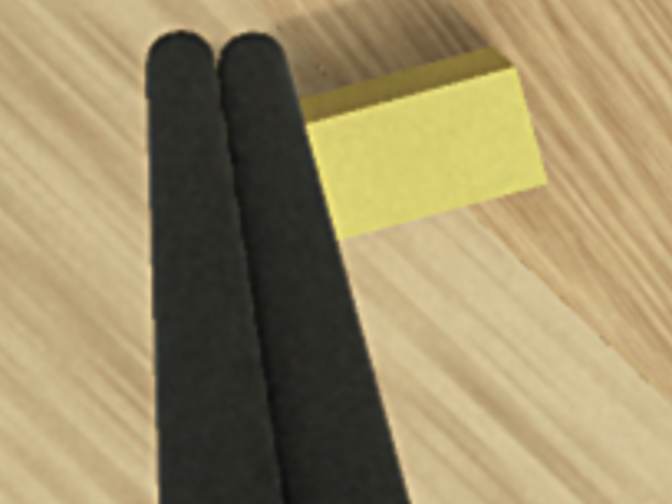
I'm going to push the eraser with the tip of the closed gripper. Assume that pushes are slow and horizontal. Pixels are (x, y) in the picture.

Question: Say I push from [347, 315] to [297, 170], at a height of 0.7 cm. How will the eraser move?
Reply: It slides, and turns clockwise by about 30° (seen from above).
